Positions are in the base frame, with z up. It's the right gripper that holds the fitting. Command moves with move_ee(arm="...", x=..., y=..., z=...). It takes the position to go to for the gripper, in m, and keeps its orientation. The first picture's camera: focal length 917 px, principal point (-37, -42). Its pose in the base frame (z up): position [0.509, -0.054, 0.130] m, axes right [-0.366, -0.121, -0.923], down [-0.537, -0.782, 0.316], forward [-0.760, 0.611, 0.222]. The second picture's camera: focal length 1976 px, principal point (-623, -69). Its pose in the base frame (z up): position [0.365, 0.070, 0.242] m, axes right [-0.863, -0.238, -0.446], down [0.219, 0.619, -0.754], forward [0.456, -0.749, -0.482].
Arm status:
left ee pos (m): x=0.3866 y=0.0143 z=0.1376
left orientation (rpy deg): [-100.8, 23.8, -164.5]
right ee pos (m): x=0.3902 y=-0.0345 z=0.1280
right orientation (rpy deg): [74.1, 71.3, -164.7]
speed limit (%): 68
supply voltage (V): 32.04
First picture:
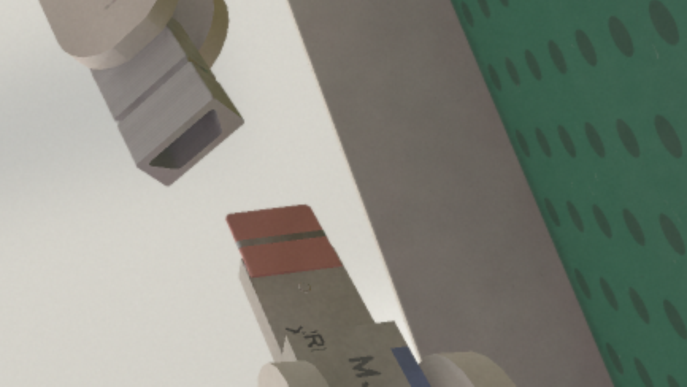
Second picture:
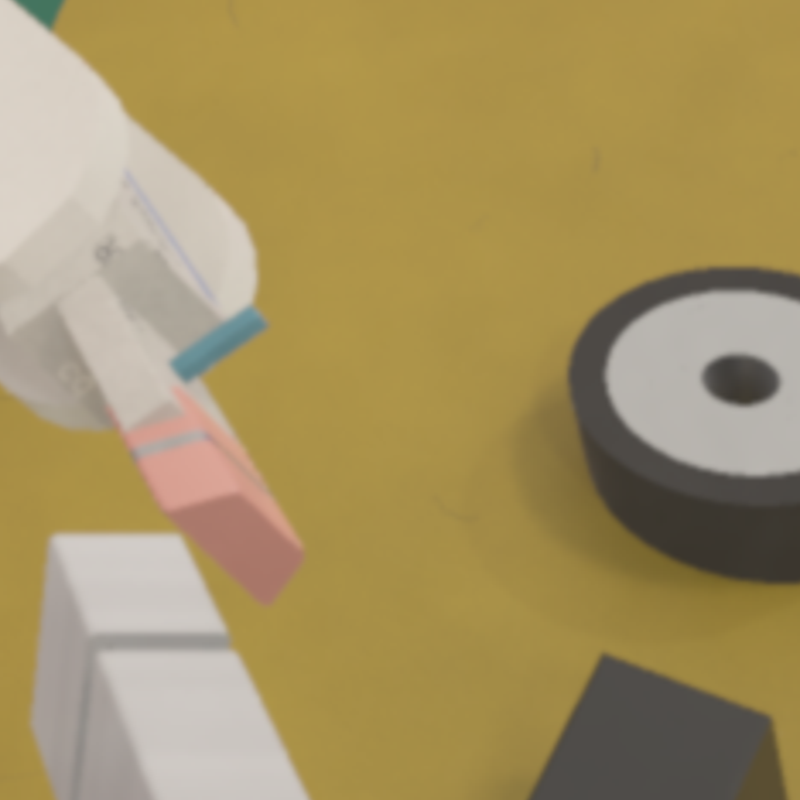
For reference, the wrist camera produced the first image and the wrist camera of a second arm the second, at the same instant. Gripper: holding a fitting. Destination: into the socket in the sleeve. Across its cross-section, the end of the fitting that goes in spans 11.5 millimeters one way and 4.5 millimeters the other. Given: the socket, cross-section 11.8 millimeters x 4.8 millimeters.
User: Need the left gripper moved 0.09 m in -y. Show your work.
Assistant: Now at x=0.3866 y=0.0143 z=0.1376
Move by x=0.0000 y=-0.0900 z=0.0000
x: 0.3866 + 0.0000 = 0.3866
y: 0.0143 - 0.0900 = -0.0757
z: 0.1376 + 0.0000 = 0.1376
So: move_ee(arm="left", x=0.3866, y=-0.0757, z=0.1376)
